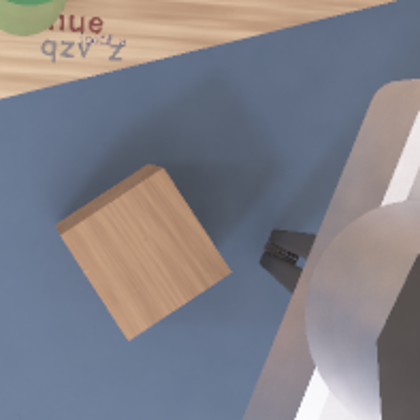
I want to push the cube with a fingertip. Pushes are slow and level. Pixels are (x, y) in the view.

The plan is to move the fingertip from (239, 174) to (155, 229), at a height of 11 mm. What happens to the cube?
It slides along with almost no turn.
